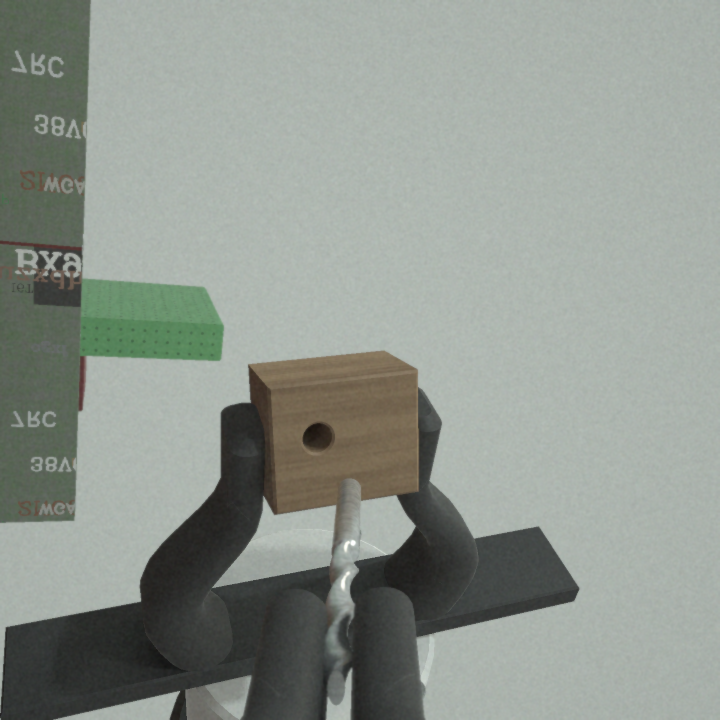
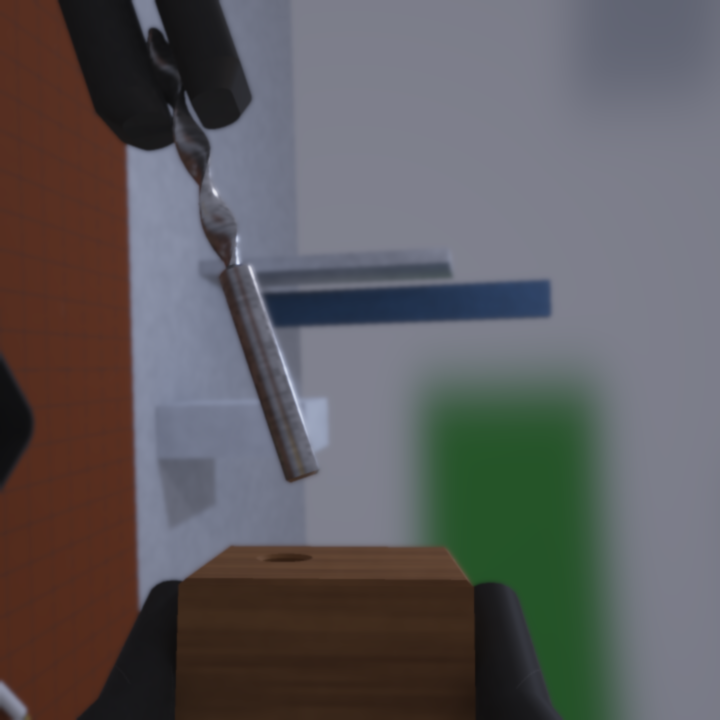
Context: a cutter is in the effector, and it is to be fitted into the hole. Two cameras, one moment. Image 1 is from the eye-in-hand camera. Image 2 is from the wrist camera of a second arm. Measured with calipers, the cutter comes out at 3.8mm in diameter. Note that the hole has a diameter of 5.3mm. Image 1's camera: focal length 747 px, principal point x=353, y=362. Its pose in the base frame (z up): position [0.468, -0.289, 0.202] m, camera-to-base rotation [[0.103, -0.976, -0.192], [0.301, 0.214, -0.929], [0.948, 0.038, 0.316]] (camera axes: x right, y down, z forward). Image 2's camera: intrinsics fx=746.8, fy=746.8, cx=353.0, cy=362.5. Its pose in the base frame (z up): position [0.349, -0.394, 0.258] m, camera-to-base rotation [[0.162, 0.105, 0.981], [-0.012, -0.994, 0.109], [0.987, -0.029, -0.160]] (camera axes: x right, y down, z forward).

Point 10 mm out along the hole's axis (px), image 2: x=285, y=464
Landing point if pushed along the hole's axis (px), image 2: x=303, y=567
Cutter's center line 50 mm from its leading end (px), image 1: x=337, y=677

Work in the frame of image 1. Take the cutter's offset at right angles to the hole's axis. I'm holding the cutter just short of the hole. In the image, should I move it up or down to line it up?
up
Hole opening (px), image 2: x=284, y=557

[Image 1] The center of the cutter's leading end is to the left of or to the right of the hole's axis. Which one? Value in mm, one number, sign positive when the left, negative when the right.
-3

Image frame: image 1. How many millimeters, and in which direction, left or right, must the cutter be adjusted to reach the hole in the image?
3 mm, left
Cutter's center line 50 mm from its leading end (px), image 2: x=160, y=49
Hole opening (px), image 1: x=318, y=438
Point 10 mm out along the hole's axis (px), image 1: x=335, y=458
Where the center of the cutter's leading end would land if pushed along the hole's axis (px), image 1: x=333, y=469
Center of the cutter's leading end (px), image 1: x=349, y=488
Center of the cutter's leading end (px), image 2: x=304, y=478
